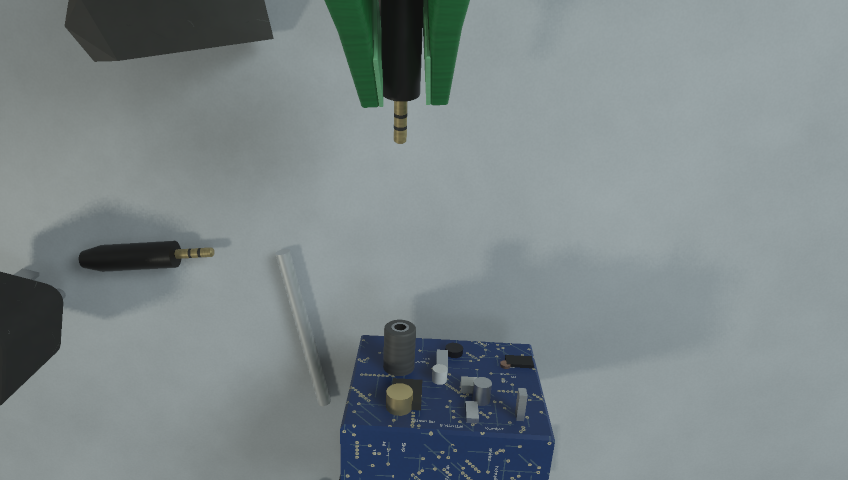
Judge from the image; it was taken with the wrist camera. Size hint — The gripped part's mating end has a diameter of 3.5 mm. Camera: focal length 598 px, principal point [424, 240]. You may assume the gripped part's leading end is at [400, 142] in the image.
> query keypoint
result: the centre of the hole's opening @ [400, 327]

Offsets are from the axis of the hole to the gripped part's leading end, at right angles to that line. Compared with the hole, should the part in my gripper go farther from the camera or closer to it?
It should go farther from the camera.

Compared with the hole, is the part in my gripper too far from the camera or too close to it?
It's too close to the camera.

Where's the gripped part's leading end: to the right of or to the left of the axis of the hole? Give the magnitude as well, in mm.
left, 2.0 mm

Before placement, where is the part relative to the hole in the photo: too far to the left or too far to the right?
It's too far to the left.

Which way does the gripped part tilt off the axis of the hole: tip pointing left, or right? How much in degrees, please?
right, 1 degree

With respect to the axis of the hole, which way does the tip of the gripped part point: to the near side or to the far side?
far side

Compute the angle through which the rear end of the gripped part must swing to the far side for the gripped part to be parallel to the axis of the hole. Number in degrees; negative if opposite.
15

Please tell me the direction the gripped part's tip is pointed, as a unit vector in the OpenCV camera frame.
[-0.04, 0.79, 0.61]

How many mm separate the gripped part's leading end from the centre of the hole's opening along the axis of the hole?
60.5 mm

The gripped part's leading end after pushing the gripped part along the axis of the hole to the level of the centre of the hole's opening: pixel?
[393, 334]
